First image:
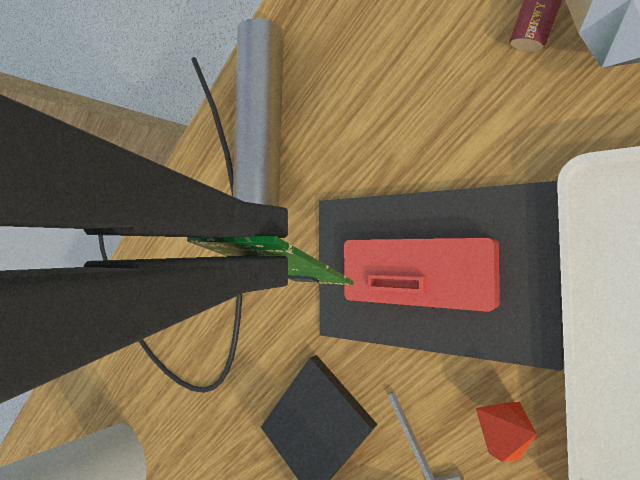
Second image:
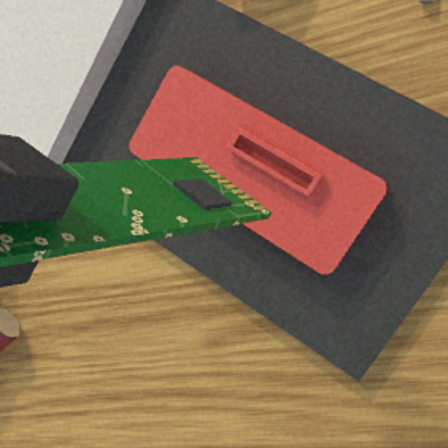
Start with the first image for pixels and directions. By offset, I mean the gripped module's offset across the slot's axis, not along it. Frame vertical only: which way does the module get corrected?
Toward the bottom
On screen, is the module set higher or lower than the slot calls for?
higher
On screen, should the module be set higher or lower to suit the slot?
lower
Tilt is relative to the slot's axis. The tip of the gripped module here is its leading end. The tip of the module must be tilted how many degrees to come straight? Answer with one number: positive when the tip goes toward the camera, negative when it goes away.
+18°
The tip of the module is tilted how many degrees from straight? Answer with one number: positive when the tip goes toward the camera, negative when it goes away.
-18°
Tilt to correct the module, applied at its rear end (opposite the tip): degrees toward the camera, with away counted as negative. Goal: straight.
-18°
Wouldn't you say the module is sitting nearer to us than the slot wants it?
No
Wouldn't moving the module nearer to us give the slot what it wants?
Yes
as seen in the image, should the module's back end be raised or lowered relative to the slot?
it should be lowered.
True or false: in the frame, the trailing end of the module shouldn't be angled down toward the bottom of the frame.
False
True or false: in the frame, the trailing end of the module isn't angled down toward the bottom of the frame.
True
